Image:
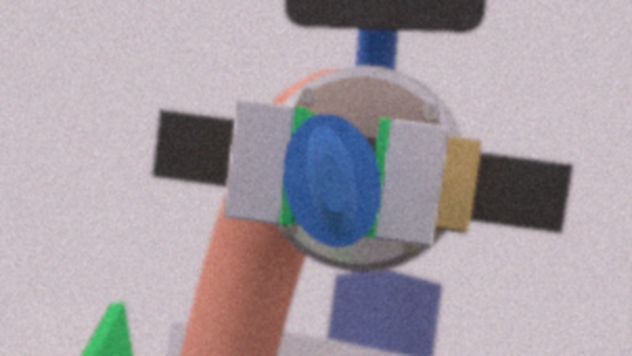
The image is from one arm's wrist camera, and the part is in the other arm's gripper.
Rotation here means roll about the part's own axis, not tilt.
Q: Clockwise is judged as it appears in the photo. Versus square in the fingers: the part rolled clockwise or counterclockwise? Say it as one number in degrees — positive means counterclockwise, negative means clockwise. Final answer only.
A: 19
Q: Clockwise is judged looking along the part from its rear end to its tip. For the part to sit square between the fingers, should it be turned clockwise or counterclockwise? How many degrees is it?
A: Counterclockwise, 19°
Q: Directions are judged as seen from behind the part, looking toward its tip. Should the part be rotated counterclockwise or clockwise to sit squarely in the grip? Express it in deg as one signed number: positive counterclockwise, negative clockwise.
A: 19
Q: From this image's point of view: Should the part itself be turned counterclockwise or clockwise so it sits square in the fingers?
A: Clockwise
